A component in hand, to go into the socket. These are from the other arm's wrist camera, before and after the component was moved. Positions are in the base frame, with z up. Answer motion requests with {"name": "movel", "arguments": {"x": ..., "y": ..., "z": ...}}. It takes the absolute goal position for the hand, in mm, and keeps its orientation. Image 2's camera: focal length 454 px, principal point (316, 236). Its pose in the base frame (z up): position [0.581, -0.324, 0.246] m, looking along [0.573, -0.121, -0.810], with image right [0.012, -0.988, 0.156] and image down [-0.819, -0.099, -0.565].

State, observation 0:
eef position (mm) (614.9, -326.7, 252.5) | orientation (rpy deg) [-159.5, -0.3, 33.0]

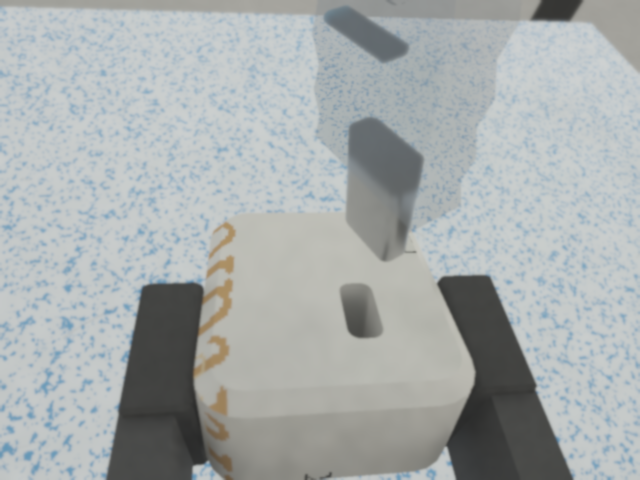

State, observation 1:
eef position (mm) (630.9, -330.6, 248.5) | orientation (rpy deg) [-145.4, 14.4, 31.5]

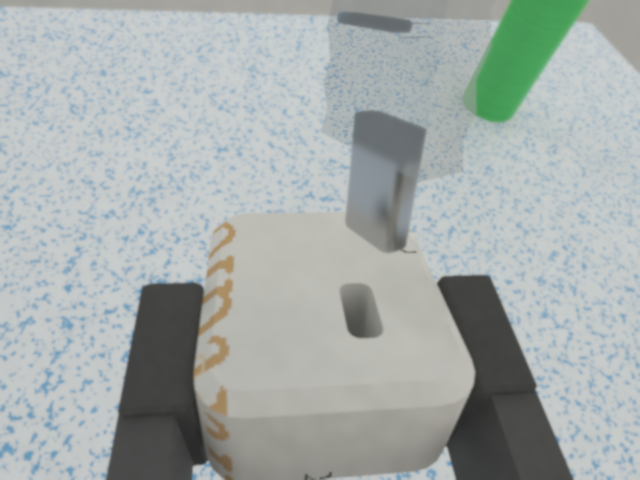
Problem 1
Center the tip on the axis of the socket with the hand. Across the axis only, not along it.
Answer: {"name": "movel", "arguments": {"x": 628.8, "y": -330.0, "z": 249.1}}
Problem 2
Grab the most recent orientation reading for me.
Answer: [-145.4, 14.4, 31.5]
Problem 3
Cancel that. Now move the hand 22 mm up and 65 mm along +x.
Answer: {"name": "movel", "arguments": {"x": 695.9, "y": -330.6, "z": 270.5}}
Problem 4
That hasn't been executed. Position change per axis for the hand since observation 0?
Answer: (16.0, -3.9, -4.0)
